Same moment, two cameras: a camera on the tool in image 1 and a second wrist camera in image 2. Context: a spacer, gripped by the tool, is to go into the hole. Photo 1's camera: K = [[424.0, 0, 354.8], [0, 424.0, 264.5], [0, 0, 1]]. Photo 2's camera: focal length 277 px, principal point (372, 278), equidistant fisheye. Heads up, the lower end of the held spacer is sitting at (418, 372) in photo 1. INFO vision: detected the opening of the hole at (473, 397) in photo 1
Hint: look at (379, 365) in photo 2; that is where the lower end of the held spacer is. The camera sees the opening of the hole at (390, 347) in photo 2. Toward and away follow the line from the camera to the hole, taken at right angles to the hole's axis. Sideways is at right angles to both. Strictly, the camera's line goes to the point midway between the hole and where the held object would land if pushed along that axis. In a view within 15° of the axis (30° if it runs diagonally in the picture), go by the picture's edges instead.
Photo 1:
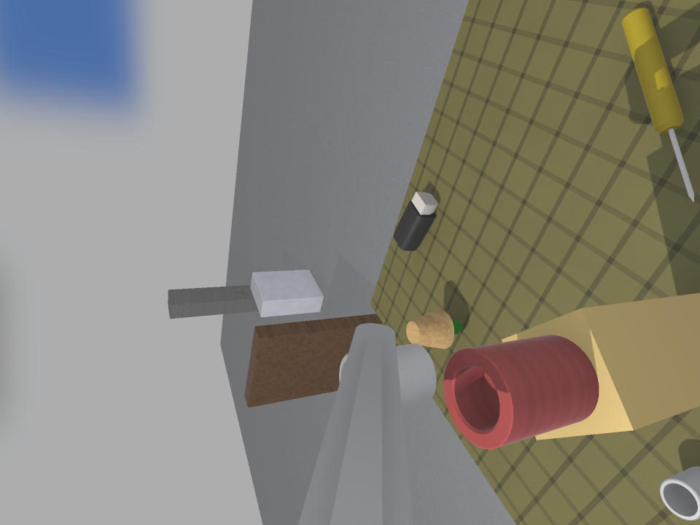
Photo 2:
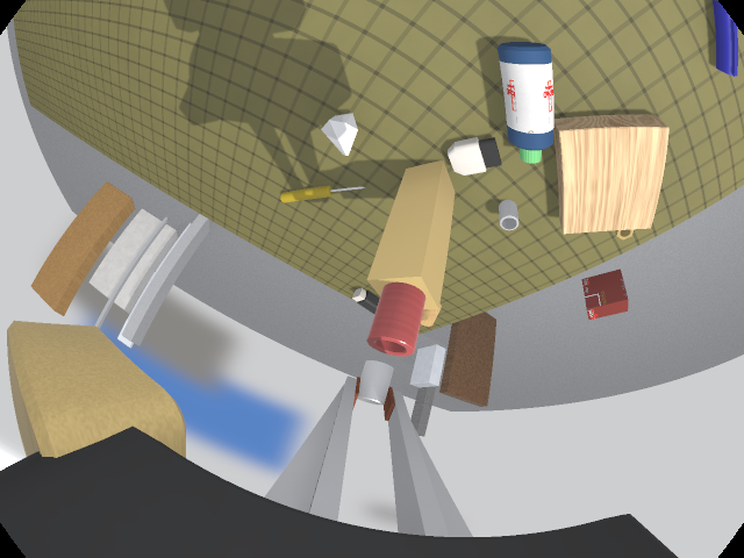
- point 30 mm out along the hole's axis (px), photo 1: (364, 423)
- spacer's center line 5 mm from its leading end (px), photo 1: (402, 375)
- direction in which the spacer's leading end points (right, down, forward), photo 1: [0.89, -0.04, 0.46]
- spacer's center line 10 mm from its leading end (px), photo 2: (374, 383)
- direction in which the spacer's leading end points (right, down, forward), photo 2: [0.27, -0.81, 0.53]
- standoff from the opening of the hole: 6.5 mm
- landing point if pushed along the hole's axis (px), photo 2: (382, 354)
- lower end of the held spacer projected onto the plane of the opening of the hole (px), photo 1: (438, 368)
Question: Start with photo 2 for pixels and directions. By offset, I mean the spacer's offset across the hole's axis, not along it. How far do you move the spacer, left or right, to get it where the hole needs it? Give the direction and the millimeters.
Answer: 2.6 mm right
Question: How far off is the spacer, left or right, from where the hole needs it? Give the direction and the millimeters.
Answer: 2.6 mm left
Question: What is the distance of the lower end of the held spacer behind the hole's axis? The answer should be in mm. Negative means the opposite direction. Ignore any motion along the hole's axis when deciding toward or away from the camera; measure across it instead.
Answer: +13.8
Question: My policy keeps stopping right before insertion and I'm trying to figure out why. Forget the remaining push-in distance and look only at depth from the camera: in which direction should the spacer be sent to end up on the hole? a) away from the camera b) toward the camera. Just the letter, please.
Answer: b
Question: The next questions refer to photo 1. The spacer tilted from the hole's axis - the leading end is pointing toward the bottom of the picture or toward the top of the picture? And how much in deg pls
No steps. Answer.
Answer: 0°
